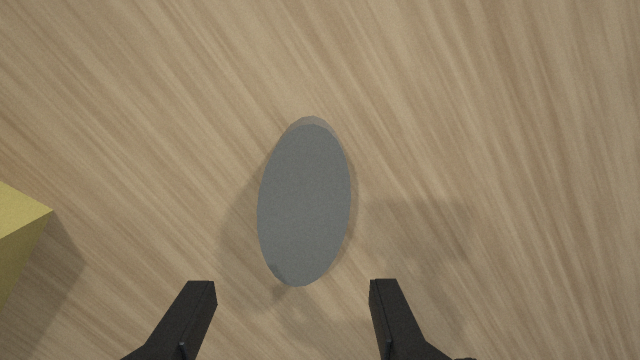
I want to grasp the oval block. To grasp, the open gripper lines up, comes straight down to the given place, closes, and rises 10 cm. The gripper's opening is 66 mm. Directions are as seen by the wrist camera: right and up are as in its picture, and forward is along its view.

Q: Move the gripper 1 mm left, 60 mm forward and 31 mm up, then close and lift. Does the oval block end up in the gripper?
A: Yes

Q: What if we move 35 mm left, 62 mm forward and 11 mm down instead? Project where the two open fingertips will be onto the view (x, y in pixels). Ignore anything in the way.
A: [196, 271] and [298, 270]

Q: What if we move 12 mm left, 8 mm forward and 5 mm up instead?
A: [195, 274] and [339, 273]
